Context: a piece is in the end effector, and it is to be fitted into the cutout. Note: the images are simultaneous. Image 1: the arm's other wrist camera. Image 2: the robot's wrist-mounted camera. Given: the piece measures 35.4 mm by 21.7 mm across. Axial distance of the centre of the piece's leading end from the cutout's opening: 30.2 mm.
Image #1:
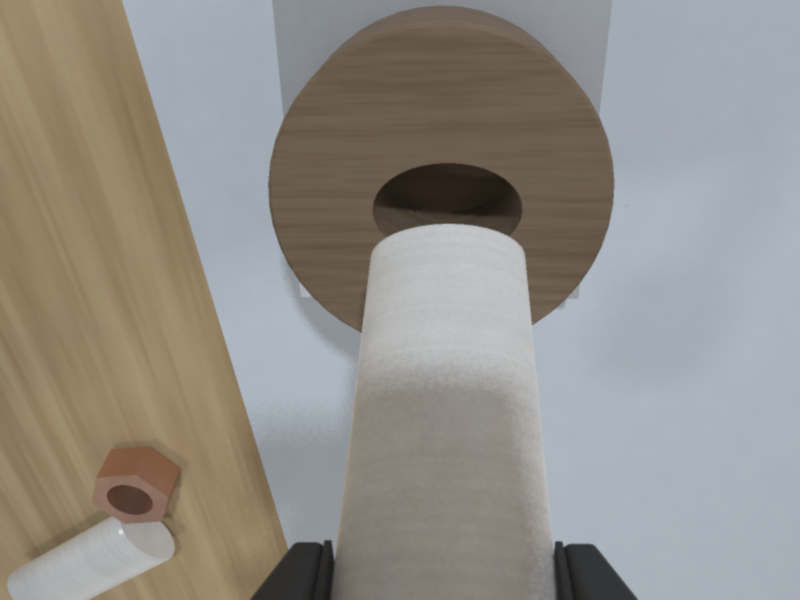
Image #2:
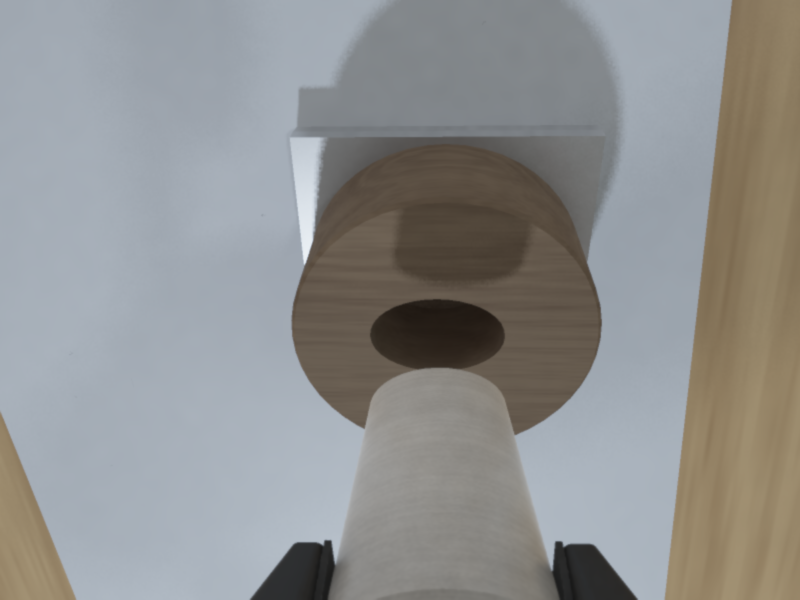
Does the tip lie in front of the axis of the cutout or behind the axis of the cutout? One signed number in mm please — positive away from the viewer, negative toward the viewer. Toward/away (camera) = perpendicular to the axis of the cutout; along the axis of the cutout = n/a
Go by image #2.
0.4
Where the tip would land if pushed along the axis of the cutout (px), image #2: (437, 337)
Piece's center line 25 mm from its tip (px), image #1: (446, 340)

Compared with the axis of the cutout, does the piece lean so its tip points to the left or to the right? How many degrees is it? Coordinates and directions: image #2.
0.7° left

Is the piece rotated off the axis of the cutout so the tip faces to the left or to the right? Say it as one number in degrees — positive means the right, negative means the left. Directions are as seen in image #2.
-0.7

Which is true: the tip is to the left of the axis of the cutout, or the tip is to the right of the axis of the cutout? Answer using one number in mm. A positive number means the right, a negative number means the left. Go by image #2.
0.2
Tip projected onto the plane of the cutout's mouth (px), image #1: (446, 209)
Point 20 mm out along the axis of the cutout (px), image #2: (436, 379)
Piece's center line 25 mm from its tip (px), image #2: (438, 447)

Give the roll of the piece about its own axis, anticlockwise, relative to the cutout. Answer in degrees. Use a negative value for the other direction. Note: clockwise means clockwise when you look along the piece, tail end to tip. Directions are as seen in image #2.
1.7

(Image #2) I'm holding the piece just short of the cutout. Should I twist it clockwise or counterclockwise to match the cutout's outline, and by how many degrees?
Clockwise, 1.7 degrees.
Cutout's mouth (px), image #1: (447, 211)
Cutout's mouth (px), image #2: (437, 336)
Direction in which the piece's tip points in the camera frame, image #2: [0.04, -0.24, 0.97]
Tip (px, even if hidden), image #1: (447, 256)

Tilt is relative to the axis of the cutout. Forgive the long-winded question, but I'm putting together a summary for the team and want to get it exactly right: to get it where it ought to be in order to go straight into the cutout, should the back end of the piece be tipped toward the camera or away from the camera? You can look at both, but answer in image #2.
Away
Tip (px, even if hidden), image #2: (437, 405)
